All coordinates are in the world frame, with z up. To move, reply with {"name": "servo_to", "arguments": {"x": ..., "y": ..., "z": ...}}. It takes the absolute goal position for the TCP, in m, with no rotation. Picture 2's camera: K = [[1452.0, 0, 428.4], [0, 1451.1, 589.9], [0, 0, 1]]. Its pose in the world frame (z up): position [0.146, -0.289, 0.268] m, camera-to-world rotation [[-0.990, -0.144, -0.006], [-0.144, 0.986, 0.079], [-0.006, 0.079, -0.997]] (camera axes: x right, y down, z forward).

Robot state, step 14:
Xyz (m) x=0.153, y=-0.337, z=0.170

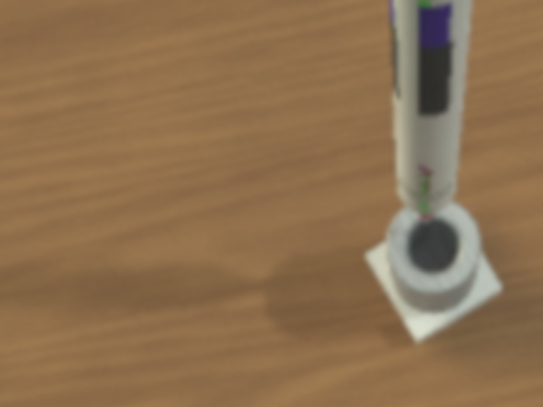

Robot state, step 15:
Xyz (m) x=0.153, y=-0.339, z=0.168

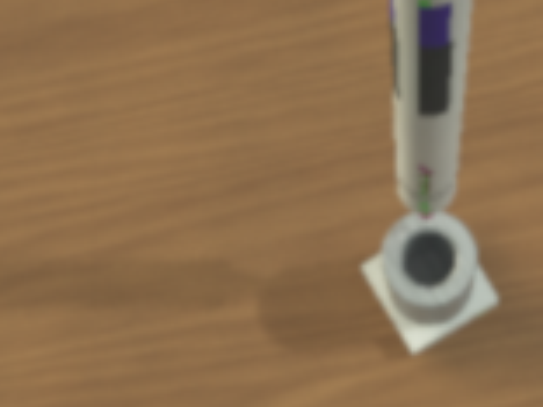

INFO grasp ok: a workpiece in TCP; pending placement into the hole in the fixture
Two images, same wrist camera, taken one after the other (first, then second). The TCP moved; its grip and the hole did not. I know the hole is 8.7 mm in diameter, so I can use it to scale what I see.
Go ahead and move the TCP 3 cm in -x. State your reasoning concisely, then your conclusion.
Now at x=0.153, y=-0.339, z=0.168
Move by x=-0.030, y=0.000, z=0.000
x: 0.153 - 0.030 = 0.123
y: -0.339 + 0.000 = -0.339
z: 0.168 + 0.000 = 0.168
Answer: {"name": "servo_to", "arguments": {"x": 0.123, "y": -0.339, "z": 0.168}}
